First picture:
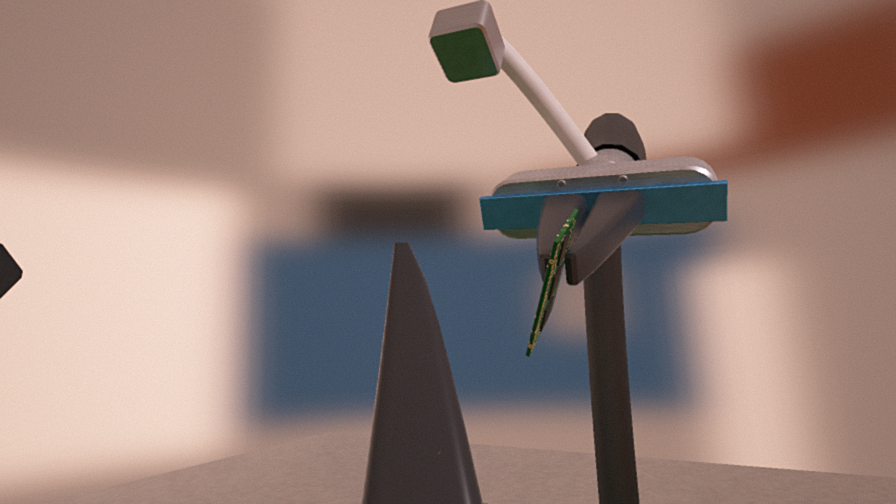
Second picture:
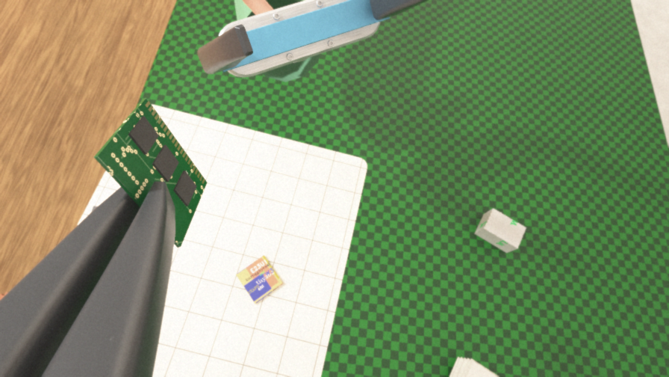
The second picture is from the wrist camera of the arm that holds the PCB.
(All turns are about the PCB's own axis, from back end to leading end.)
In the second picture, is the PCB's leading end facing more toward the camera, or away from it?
Away

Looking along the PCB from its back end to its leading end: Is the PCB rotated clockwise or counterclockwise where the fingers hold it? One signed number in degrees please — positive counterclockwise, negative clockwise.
18

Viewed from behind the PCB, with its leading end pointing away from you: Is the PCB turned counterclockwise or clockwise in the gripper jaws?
Counterclockwise

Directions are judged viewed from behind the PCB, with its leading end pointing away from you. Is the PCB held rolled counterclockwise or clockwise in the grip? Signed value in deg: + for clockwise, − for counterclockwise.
-18

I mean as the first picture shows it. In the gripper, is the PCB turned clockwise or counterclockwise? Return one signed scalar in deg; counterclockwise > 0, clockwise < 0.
-18
